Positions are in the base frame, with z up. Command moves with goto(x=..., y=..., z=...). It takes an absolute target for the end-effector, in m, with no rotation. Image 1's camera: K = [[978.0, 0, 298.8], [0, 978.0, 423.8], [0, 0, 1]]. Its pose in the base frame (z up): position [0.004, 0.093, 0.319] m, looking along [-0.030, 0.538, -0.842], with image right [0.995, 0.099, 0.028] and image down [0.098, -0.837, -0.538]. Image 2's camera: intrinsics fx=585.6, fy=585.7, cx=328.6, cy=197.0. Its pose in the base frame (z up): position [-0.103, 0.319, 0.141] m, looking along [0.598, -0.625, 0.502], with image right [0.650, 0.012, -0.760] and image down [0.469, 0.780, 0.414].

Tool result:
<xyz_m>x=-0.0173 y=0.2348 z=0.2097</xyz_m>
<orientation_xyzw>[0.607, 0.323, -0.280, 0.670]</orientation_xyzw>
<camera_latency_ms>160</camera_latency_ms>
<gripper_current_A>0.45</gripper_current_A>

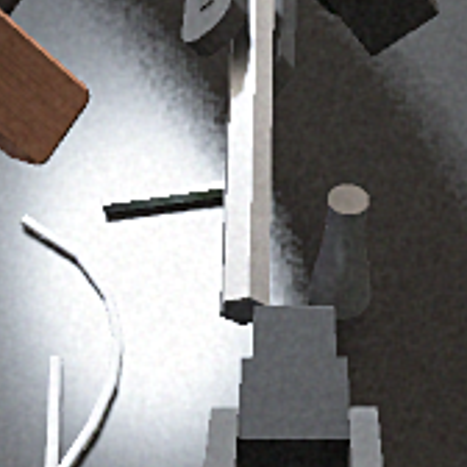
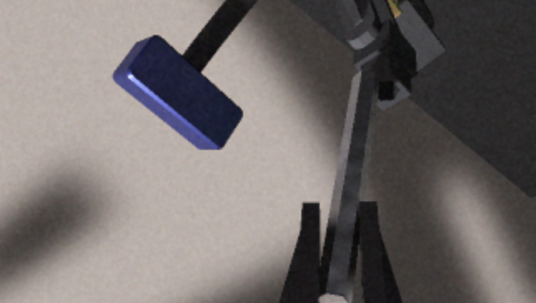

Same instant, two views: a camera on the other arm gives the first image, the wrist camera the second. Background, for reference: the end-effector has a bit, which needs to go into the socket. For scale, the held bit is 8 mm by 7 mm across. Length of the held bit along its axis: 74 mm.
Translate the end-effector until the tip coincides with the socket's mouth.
goto(x=-0.0096, y=0.2343, z=0.2083)
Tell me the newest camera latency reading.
160 ms
